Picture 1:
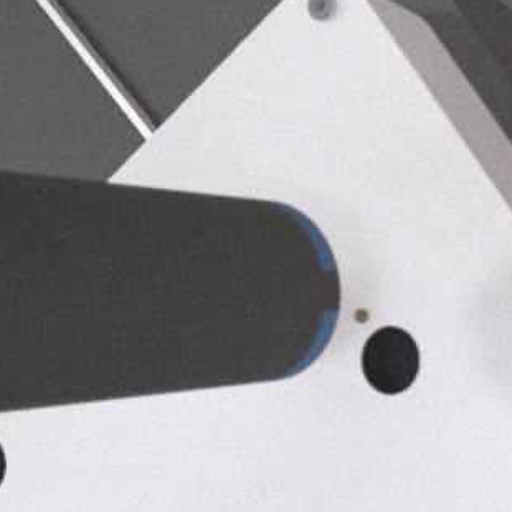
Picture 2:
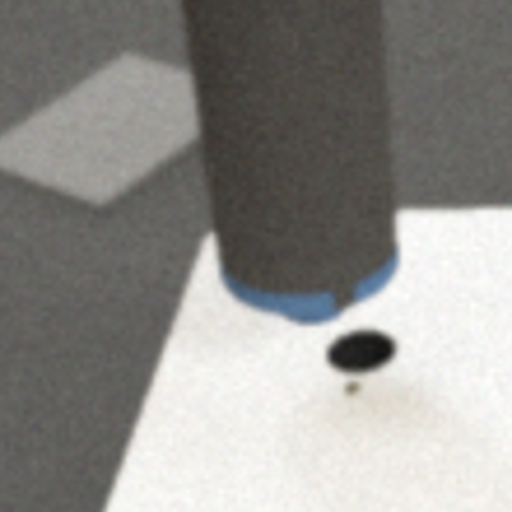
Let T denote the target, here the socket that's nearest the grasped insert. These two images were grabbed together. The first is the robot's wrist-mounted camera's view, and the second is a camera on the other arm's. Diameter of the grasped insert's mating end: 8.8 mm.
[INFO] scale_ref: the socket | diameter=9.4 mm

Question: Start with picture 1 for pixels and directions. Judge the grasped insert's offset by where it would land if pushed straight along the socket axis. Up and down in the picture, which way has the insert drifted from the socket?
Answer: Up
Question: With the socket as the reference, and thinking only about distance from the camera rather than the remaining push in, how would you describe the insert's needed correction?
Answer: Closer to the camera
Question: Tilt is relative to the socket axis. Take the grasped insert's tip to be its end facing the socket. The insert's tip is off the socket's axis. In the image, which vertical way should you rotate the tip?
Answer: Down
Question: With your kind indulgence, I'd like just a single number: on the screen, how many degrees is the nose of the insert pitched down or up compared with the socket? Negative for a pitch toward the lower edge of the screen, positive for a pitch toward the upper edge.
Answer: +4°
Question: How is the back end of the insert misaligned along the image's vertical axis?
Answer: Tilted down
